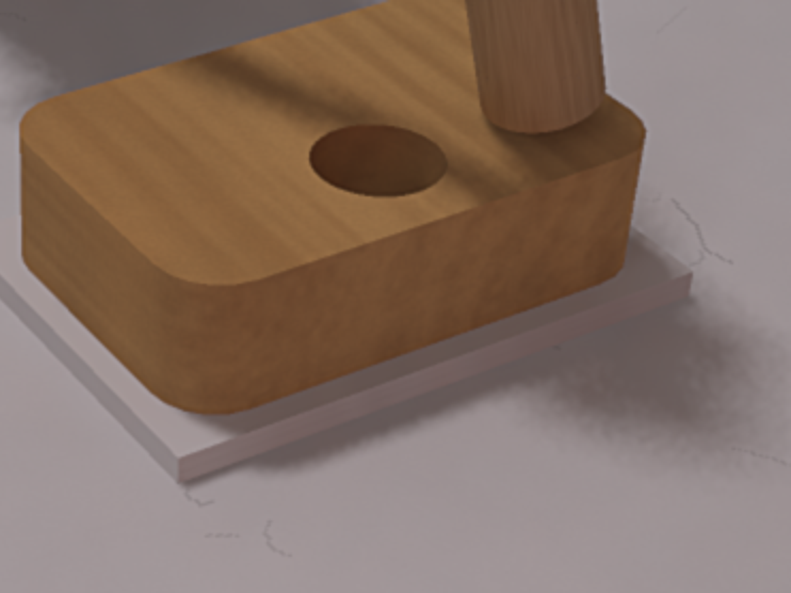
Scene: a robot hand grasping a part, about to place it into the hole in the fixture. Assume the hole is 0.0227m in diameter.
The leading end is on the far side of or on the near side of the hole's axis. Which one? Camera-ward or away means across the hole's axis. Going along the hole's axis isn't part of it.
Far side

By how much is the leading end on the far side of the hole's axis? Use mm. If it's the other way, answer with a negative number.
19.2

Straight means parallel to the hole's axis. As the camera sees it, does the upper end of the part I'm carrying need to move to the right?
Yes

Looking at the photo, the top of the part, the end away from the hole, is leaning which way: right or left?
left

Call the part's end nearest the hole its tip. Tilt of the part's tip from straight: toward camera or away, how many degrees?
Away, 7°

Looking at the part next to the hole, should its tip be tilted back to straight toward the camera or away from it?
Its tip should be tilted back toward the camera.

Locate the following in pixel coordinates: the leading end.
(542, 94)

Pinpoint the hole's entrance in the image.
(377, 160)

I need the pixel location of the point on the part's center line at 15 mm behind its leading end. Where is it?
(533, 19)

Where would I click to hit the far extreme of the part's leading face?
(543, 57)

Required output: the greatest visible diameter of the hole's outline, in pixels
139 px

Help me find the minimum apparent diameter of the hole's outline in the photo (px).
72 px

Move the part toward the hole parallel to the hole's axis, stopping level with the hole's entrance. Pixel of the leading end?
(539, 115)

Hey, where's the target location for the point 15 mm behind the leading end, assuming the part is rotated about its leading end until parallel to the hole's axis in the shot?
(553, 13)

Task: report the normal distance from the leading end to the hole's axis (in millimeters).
32.0 mm
